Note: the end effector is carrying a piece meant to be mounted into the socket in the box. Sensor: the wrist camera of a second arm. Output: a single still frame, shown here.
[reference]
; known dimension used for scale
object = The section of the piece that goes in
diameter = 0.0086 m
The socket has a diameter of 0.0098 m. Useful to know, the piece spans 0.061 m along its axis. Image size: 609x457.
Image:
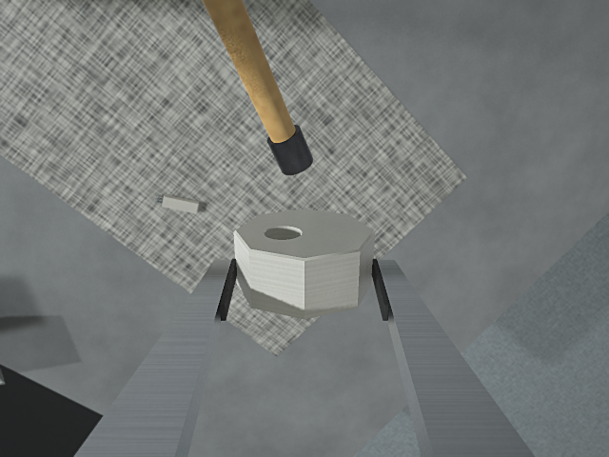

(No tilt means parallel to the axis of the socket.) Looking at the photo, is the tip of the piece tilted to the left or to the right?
To the right.
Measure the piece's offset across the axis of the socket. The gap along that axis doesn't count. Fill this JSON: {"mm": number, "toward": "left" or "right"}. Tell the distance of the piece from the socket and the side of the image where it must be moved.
{"mm": 4.0, "toward": "left"}
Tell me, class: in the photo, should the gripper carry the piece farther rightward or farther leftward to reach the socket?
It should carry it farther leftward.
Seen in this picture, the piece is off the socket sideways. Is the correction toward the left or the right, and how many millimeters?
Toward the left, 4.0 mm
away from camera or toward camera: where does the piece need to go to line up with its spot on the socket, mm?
away from camera, 2.1 mm
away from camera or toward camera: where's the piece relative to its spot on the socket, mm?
toward camera, 2.1 mm
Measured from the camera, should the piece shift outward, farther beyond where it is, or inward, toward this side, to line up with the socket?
Outward
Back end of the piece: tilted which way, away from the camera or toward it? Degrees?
Toward the camera, 15°
